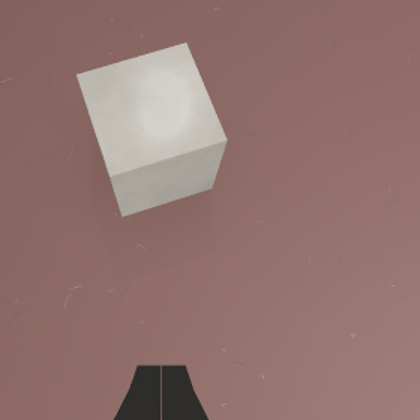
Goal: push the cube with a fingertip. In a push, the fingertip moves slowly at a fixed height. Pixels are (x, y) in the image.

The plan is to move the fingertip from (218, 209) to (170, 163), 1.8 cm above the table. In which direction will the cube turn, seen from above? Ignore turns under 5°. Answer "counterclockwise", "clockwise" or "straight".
straight
